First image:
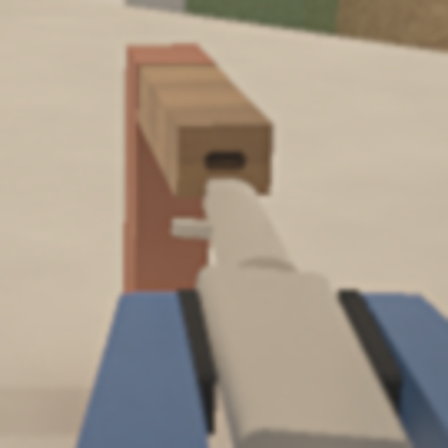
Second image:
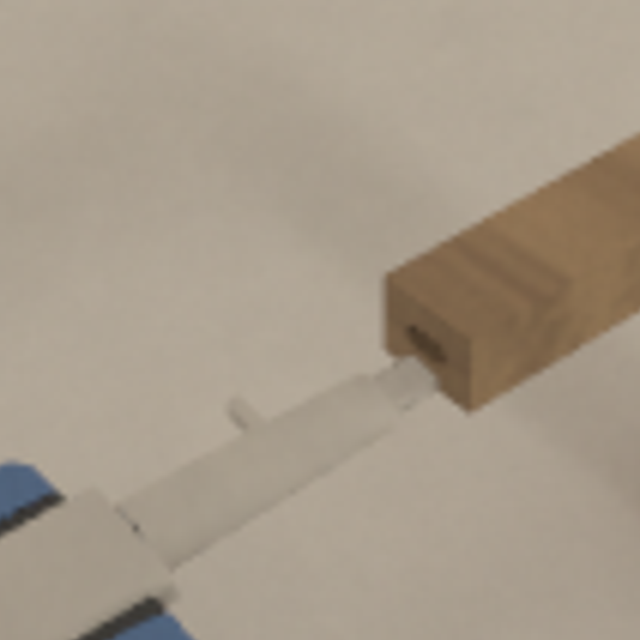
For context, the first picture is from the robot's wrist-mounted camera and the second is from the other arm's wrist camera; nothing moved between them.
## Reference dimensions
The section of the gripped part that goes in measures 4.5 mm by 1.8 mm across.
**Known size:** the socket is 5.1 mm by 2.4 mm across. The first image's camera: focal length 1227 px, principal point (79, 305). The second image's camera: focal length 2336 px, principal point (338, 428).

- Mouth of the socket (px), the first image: (225, 161)
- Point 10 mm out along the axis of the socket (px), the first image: (240, 183)
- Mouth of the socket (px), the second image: (426, 345)
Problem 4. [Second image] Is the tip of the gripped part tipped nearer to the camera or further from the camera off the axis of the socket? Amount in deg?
5° nearer
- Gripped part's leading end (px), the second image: (424, 373)
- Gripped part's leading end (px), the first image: (225, 186)
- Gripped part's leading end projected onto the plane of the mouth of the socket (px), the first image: (224, 186)
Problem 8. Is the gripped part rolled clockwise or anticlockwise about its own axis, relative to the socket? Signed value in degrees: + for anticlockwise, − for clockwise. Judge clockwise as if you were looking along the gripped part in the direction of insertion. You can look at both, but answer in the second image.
-6
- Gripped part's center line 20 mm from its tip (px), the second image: (237, 482)
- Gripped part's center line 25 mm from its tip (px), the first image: (254, 267)
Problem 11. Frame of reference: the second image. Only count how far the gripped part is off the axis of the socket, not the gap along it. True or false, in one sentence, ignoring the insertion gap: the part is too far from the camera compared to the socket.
True, it is too far from the camera.
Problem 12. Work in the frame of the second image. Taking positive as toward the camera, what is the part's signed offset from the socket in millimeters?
-2.2 mm
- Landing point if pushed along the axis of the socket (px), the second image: (426, 371)
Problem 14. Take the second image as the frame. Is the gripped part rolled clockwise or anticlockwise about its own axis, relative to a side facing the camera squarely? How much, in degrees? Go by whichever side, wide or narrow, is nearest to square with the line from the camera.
Hard to tell from this view: probably between 13° anticlockwise and 67° anticlockwise. A closer look or another angle would help.
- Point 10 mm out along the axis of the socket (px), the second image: (336, 396)
